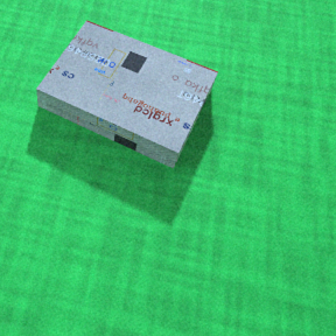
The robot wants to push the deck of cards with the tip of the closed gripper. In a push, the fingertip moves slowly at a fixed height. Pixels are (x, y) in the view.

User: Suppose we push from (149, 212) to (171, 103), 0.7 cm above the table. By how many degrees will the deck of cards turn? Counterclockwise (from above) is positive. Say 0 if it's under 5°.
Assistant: 34
